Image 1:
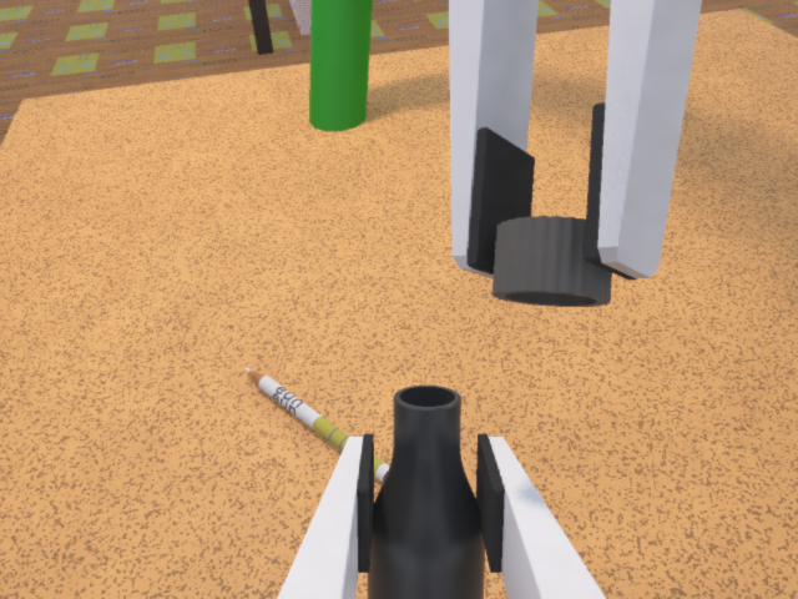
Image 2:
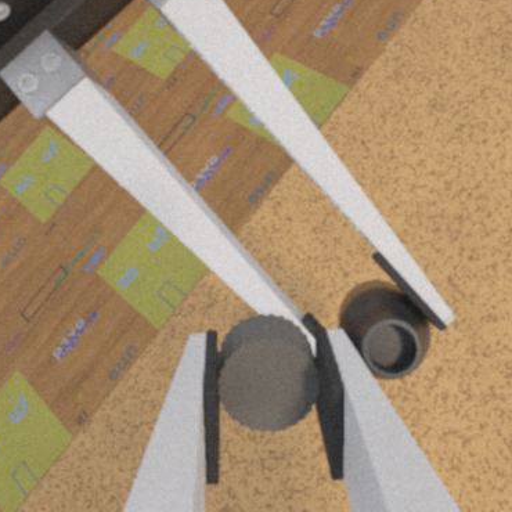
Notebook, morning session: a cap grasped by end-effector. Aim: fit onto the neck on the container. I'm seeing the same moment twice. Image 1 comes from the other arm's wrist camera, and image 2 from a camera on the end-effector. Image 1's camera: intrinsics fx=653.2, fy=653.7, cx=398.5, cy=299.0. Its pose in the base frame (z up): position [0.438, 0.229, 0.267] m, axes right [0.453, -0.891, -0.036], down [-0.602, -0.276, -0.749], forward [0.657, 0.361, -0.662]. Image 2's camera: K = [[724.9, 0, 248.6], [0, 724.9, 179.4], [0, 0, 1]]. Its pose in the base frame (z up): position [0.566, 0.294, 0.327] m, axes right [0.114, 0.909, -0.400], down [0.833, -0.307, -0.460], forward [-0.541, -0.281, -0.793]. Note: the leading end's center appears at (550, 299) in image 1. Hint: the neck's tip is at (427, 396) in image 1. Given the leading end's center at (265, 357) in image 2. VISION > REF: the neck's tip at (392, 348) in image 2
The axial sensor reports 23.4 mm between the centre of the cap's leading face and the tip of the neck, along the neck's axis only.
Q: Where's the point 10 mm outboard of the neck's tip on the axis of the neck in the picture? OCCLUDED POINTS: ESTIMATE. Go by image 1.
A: (427, 347)
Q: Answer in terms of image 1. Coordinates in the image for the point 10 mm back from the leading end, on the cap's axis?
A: (553, 238)
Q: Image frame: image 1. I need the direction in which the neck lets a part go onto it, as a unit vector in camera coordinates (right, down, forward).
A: [0.00, 0.98, 0.22]
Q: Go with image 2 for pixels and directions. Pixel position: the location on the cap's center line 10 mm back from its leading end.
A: (268, 382)
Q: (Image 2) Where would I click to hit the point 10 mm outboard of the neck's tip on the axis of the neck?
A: (395, 355)
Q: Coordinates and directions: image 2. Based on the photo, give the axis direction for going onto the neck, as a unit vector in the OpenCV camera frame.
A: [0.13, 0.09, 0.99]
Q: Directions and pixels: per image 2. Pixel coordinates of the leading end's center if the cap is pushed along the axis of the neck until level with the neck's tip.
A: (276, 342)
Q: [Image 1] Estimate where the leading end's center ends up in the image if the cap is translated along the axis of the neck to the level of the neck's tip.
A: (543, 434)
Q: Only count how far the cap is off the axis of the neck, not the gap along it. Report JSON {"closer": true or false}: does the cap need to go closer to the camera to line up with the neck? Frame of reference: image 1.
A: {"closer": false}
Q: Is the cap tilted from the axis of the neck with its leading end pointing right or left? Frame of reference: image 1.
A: left
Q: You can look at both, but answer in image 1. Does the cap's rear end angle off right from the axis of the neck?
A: yes
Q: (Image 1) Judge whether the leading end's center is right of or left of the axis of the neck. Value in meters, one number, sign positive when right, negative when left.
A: 0.0210
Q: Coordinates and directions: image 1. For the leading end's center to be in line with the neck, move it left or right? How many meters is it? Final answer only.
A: left, 0.0210 m
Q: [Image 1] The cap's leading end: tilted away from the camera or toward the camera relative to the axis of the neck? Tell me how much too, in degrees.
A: toward, 20 degrees
